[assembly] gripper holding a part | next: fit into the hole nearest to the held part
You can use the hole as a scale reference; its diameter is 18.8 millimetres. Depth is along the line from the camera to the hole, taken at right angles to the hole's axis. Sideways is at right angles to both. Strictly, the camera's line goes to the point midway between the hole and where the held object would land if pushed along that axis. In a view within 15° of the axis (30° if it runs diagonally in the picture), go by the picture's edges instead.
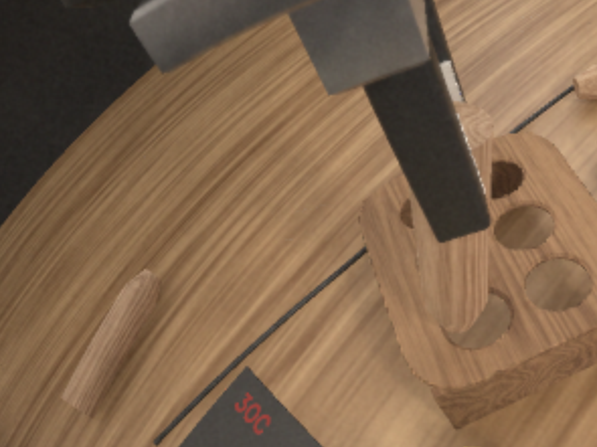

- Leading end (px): [457, 317]
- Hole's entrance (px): [476, 317]
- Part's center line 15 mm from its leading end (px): [455, 284]
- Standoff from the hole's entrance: 1.1 mm
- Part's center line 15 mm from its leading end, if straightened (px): [443, 286]
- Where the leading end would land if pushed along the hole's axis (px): [458, 320]

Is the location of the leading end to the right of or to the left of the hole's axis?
Left

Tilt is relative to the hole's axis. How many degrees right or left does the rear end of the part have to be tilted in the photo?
11° left.
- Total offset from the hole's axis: 5.3 mm
